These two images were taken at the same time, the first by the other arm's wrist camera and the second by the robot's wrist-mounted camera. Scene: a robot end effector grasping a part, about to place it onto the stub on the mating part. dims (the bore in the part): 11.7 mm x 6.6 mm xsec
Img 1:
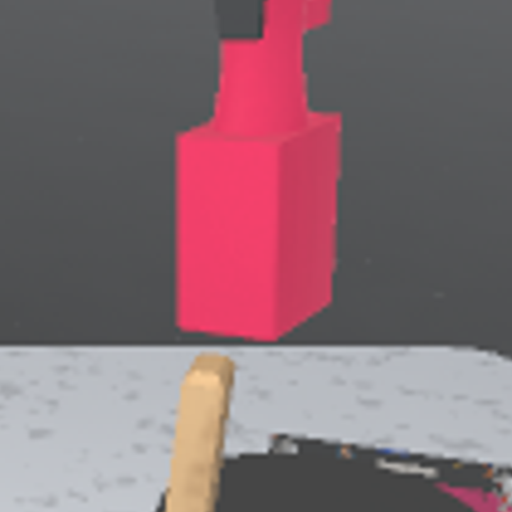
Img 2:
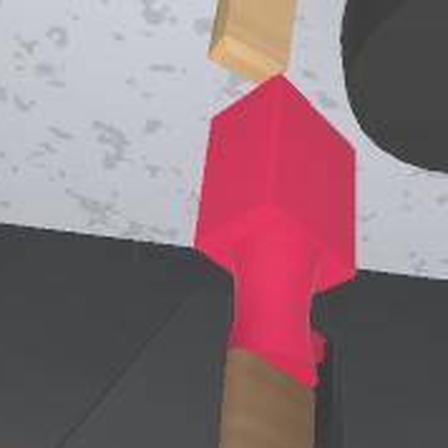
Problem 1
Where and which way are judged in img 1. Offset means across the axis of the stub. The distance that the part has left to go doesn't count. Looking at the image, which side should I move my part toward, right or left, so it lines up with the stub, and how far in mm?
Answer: Left, 5.1 mm
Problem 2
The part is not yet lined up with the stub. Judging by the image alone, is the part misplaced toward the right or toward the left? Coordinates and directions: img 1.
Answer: Toward the right
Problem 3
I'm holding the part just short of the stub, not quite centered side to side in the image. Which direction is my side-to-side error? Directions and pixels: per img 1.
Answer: Rightward.
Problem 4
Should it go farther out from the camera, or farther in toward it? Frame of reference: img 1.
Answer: Farther in toward the camera, 9.4 mm.
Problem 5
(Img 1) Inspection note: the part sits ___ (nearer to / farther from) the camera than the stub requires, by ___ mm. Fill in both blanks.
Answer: Farther from, 9.4 mm
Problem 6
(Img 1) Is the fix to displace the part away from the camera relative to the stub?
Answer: No
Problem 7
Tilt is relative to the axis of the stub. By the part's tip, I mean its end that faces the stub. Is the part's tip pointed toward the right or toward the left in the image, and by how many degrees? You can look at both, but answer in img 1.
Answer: Toward the right, 7°
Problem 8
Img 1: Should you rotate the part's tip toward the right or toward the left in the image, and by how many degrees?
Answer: Toward the left, 7°
